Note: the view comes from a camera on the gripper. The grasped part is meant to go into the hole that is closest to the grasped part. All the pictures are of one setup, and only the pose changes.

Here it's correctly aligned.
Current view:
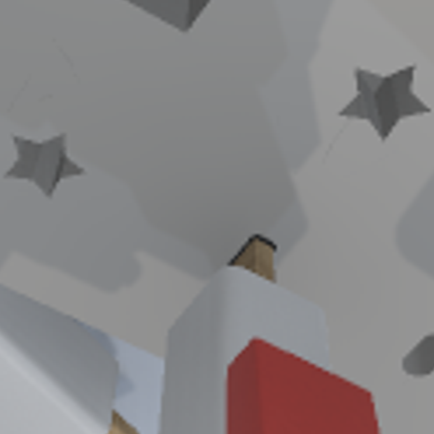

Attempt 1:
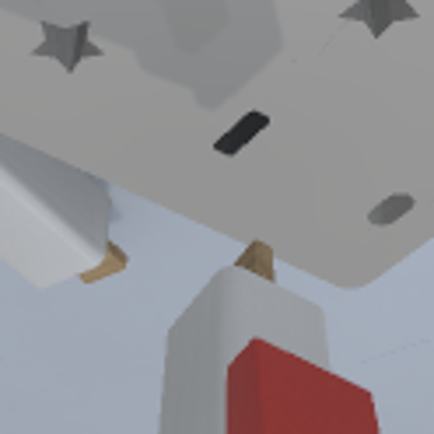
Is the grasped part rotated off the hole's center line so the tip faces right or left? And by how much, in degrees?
1 degree right

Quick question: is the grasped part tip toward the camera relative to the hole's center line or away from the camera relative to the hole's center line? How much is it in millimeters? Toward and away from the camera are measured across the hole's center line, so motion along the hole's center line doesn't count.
1.6 mm away

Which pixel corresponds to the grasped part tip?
[245, 265]

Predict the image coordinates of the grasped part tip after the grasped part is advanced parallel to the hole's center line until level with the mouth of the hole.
[242, 140]

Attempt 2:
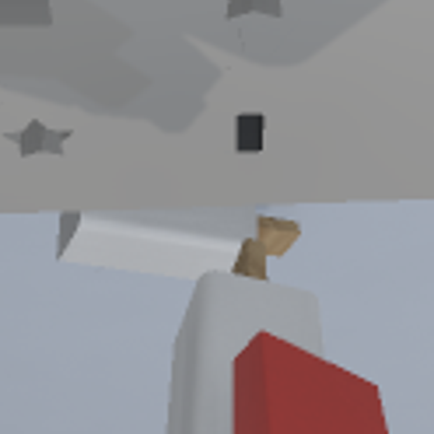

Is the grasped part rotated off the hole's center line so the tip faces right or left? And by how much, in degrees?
2 degrees right

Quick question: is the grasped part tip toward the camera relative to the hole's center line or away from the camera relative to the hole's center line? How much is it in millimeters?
1.7 mm away

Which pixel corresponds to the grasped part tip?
[245, 265]

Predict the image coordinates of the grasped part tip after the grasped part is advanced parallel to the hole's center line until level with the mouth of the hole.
[239, 139]

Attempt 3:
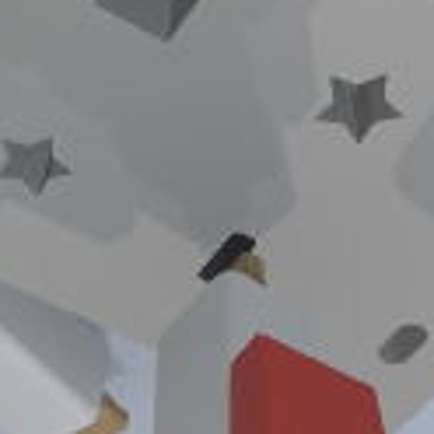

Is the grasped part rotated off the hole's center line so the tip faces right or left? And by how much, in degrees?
3 degrees left

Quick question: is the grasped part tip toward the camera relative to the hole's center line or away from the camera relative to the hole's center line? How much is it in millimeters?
1.9 mm toward

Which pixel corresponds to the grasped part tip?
[234, 276]

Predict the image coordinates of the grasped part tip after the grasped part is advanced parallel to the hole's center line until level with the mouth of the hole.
[234, 250]
